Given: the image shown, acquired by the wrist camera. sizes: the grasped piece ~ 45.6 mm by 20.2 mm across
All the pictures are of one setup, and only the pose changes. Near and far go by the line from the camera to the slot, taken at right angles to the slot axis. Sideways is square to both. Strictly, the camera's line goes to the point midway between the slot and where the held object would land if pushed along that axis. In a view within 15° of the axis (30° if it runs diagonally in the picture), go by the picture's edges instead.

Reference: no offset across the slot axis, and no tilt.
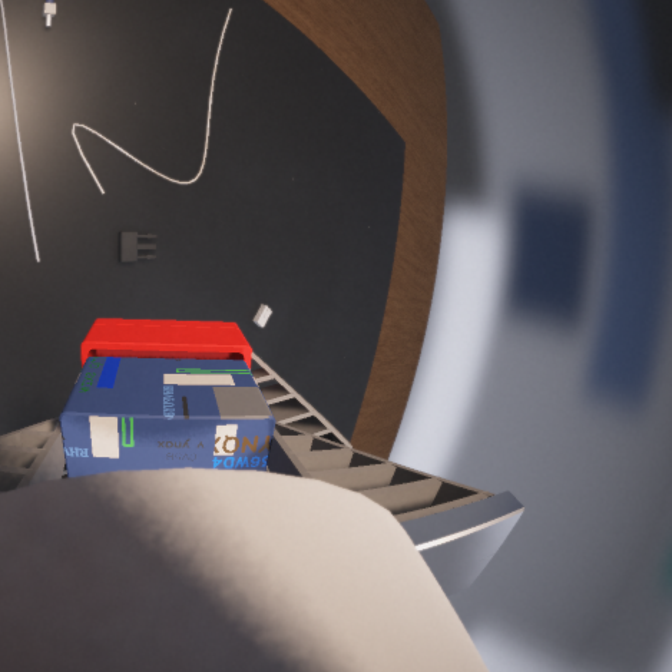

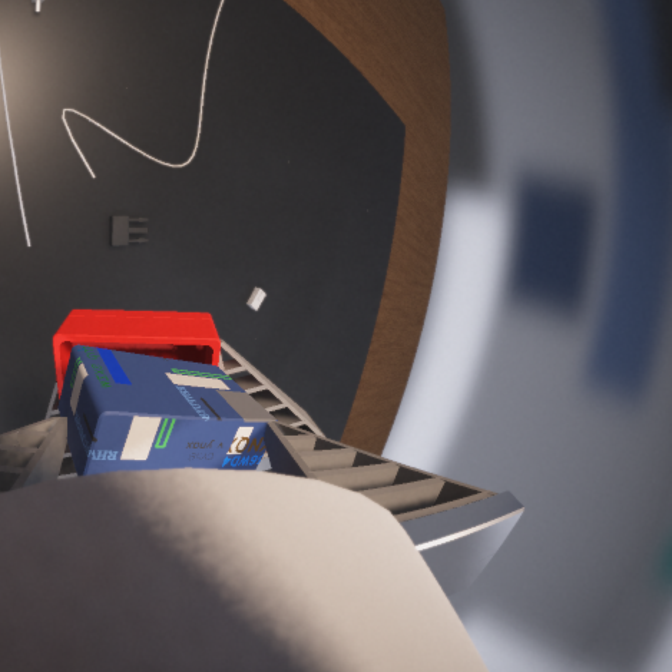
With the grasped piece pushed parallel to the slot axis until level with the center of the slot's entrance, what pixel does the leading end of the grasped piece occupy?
[144, 372]

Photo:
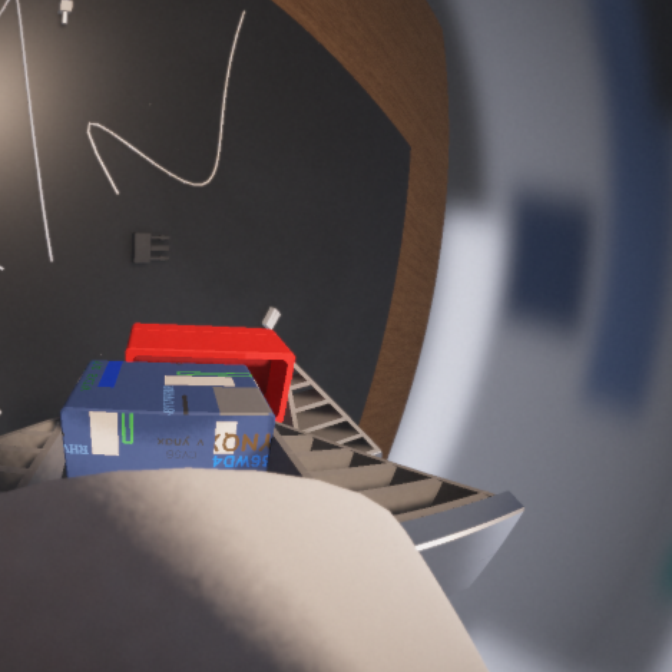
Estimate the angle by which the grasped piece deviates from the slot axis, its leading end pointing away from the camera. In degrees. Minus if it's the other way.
4
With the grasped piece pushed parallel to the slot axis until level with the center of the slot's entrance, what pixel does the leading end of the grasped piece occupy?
[167, 390]

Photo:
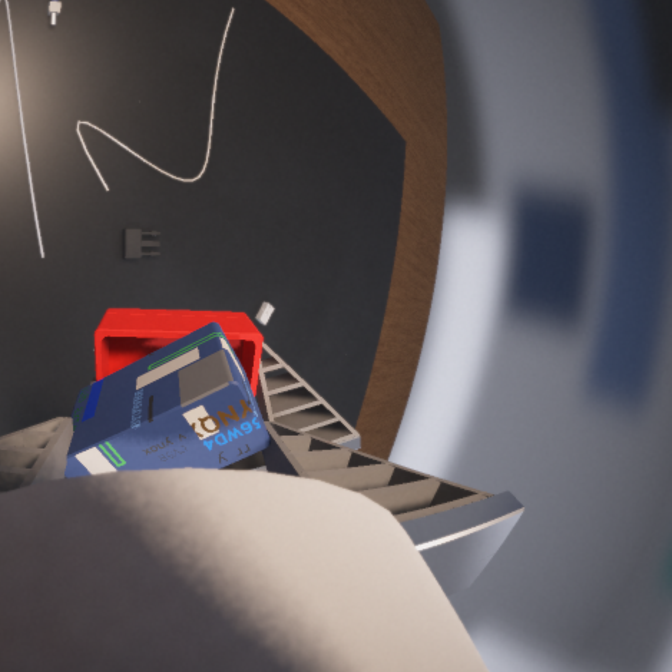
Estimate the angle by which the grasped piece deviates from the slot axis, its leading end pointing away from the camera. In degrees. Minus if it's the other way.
-5
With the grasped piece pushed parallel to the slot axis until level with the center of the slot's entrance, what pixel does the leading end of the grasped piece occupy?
[160, 373]

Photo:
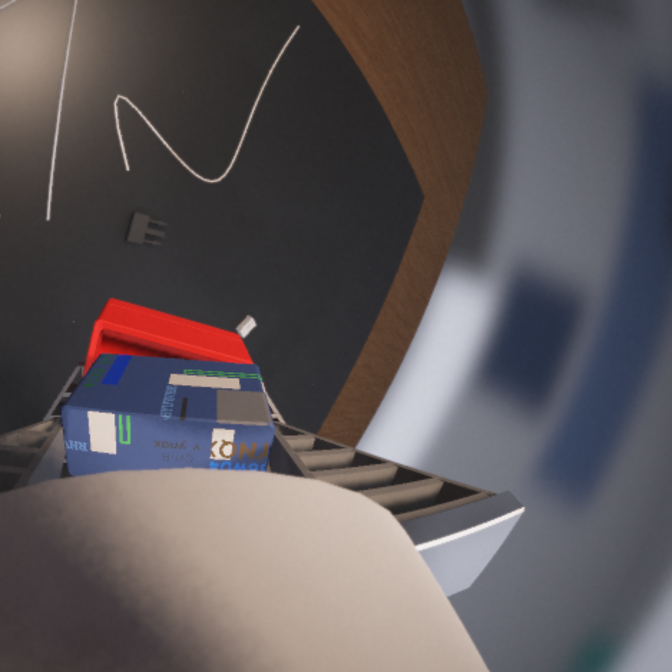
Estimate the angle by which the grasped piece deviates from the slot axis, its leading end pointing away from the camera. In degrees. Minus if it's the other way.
2
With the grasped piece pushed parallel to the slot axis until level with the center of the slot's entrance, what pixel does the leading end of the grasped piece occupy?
[175, 376]

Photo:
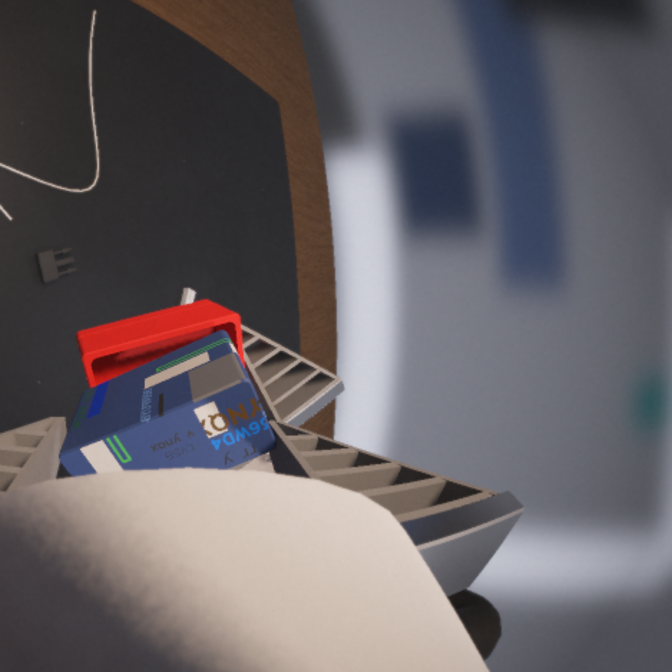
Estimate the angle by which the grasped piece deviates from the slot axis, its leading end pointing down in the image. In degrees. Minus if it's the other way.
-2
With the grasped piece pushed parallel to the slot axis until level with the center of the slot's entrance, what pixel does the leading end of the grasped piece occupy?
[158, 380]

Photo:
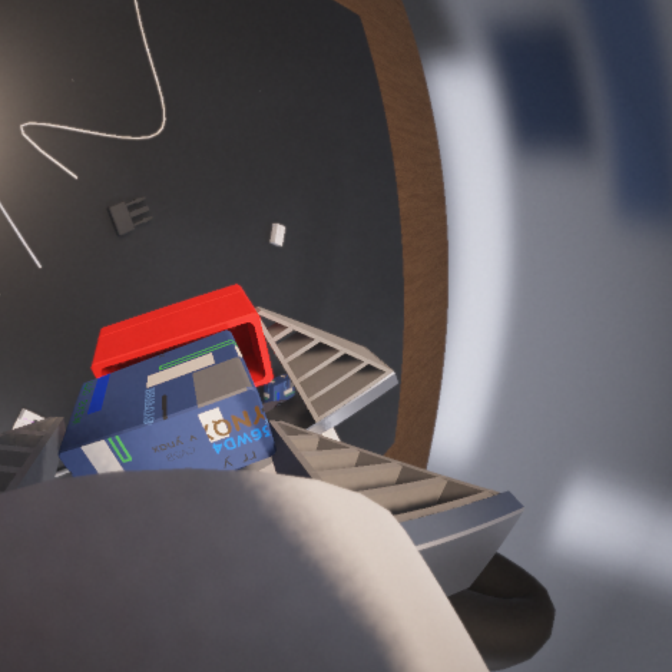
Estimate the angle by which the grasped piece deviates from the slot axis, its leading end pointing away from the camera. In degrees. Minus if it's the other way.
5
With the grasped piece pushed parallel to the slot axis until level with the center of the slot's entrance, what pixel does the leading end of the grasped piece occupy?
[165, 379]

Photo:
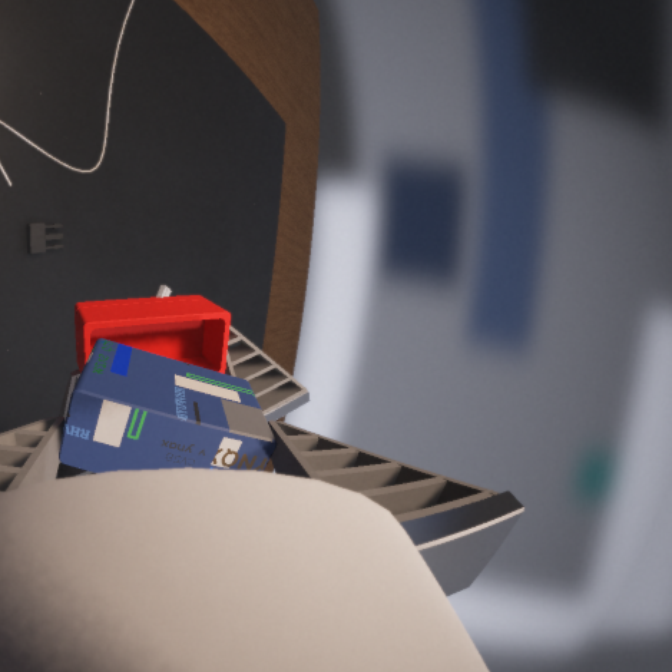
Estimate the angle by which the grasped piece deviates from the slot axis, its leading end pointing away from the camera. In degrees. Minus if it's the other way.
13
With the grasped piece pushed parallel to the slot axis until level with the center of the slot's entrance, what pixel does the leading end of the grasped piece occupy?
[147, 365]
